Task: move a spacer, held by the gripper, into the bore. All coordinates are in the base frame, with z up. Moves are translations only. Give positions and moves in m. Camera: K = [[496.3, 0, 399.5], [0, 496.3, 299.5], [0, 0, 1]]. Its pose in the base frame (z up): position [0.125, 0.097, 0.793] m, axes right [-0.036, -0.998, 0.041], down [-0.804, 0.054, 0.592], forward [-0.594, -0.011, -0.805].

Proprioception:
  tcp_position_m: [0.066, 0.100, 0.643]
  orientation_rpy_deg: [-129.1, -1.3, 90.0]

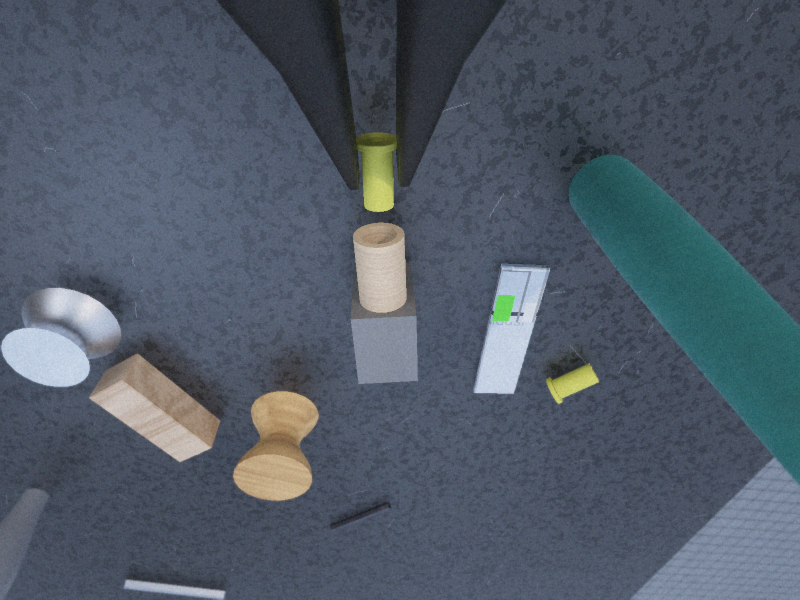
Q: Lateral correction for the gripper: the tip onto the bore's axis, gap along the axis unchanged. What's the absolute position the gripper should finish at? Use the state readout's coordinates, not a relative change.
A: [0.066, 0.101, 0.644]

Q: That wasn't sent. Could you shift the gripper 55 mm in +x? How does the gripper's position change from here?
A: [0.055, 0.000, 0.000]
